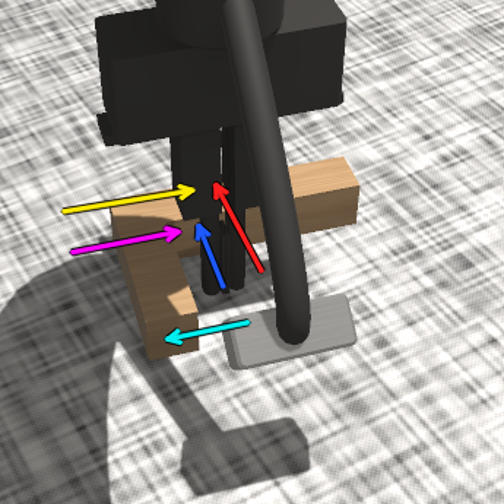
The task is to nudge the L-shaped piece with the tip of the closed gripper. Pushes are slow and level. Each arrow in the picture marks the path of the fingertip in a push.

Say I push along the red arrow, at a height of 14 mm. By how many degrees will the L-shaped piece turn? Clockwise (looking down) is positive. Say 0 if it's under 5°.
-21
